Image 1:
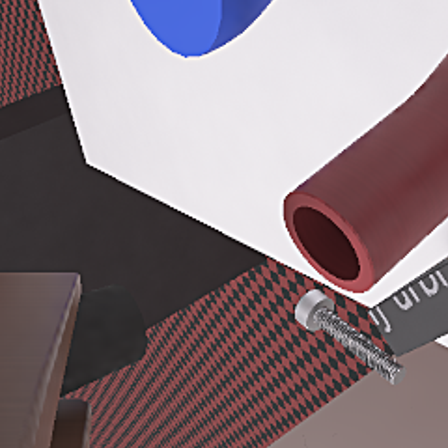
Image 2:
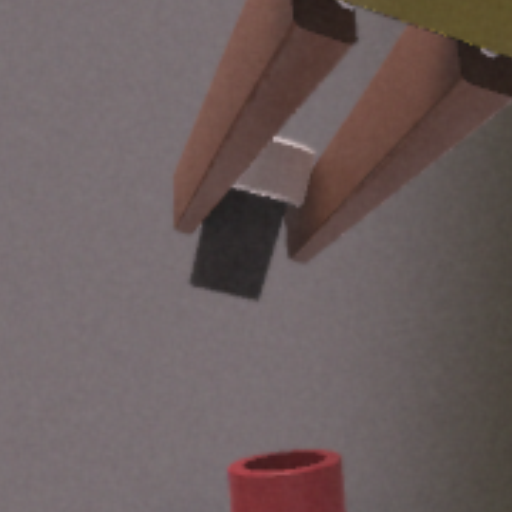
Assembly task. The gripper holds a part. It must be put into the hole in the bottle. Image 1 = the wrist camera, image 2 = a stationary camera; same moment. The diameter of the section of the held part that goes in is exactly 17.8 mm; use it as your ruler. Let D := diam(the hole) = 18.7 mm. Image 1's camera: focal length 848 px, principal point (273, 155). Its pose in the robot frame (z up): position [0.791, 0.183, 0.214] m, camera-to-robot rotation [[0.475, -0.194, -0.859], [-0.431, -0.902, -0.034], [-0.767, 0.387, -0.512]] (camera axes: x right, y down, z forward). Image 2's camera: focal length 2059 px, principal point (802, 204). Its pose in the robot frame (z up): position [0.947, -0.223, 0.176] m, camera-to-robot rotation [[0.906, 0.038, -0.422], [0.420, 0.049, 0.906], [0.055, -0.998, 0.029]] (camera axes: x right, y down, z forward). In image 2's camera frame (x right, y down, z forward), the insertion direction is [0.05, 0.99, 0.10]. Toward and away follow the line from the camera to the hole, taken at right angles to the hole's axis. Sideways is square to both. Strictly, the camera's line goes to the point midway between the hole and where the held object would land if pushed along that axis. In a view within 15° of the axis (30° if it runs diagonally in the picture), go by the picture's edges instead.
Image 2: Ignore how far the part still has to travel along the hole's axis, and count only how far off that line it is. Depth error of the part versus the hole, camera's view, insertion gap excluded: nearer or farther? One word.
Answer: farther

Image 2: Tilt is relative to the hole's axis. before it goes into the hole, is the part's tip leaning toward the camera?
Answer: yes

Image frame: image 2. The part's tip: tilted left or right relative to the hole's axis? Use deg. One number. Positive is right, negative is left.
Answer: -19

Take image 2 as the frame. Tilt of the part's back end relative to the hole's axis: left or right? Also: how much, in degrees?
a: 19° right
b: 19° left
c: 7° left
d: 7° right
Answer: a
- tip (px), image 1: (126, 322)
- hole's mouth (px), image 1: (325, 244)
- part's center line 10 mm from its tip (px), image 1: (81, 339)
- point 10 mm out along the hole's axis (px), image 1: (291, 273)
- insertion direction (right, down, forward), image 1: [0.71, -0.54, 0.46]
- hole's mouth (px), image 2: (284, 461)
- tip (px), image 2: (223, 293)
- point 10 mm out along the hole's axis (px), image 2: (281, 418)
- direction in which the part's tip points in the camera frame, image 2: [-0.22, 0.97, -0.13]
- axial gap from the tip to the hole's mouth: 37.2 mm
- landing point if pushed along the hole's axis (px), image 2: (236, 448)
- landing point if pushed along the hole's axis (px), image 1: (256, 219)
